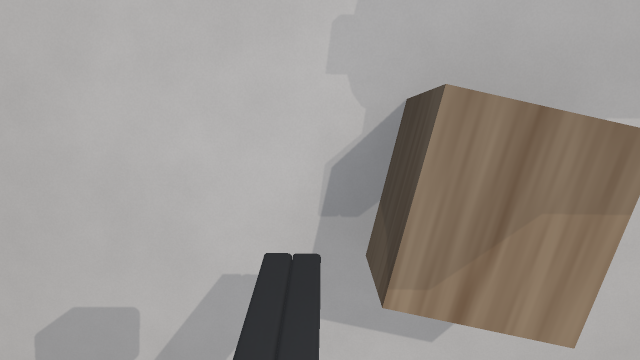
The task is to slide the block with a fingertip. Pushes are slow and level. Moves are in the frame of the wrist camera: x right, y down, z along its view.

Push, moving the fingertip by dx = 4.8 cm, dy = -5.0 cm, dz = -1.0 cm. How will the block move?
It slides, and turns clockwise by about 20° (seen from above).
